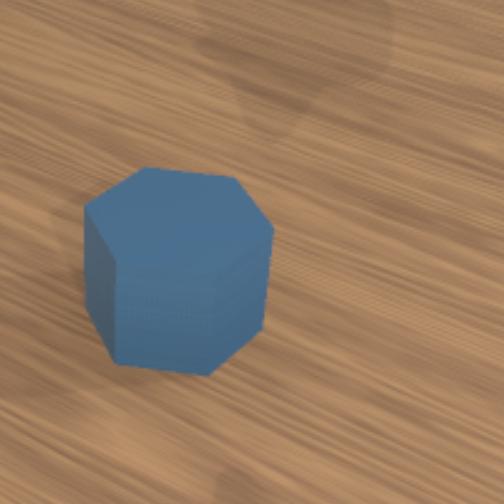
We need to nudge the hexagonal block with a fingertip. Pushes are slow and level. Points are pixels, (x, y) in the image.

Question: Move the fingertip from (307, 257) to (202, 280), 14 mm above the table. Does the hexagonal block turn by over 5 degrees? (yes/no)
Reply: no

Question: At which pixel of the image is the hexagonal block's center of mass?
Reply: (175, 269)
